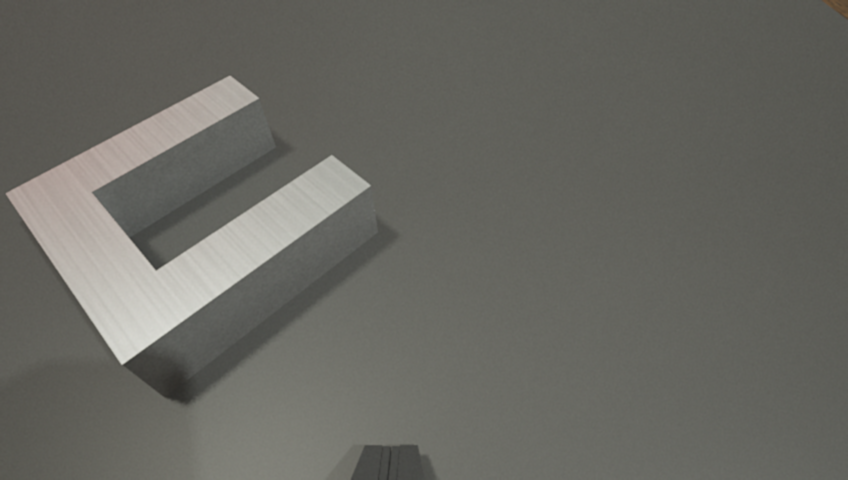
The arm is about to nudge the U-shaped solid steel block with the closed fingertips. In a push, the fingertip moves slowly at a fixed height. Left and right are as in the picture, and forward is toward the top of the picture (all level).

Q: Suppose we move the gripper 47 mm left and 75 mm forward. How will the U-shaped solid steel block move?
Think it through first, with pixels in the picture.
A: The push goes from (391, 454) to (253, 206).
In the picture, it goes mostly up.
The center of mass is at (184, 224). Projected to the push's height, it's at (193, 238).
The push's line passes right of the center of mass.
Pushing up, right of the center of mass, turns it counterclockwise.
Answer: It slides, and turns counterclockwise by about 25° (seen from above).
